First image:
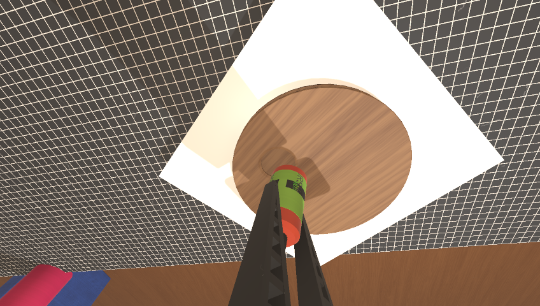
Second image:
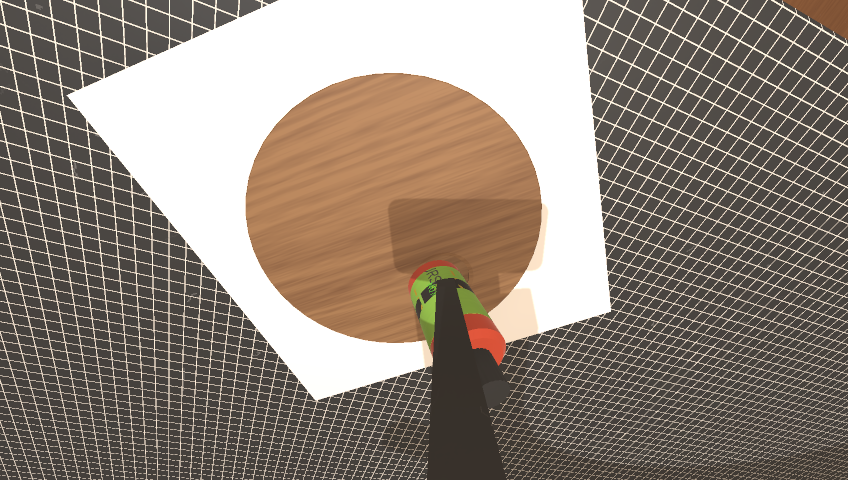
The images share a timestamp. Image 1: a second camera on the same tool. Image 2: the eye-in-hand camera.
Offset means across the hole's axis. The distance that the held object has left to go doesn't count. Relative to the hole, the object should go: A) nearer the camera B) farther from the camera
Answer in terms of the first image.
A
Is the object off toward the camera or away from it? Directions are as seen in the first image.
away
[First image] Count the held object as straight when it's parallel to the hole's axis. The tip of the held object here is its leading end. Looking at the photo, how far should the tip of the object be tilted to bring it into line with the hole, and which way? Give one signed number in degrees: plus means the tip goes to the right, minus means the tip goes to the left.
-10°
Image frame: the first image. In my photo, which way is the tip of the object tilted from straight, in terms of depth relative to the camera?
Toward the camera
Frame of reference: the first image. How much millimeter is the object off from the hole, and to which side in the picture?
8 mm to the right
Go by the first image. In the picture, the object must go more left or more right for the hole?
More left
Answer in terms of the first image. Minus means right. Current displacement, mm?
-8 mm
